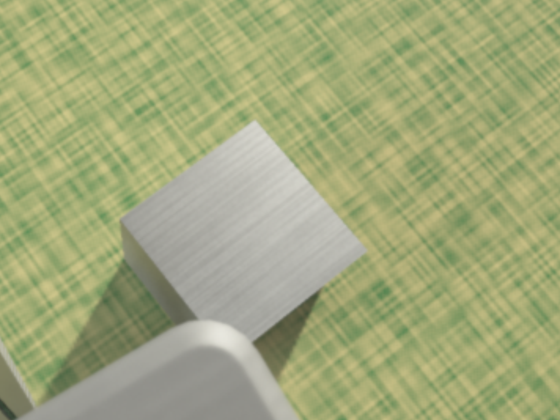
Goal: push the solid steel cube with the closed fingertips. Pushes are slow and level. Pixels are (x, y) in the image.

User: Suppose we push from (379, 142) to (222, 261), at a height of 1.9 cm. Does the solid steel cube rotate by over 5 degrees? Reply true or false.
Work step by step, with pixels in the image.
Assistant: In the image, it goes mostly left.
The center of mass is at (232, 255).
The push's line passes through the center of mass.
Pushing left, through the center of mass, slides it with almost no turn.
Answer: false
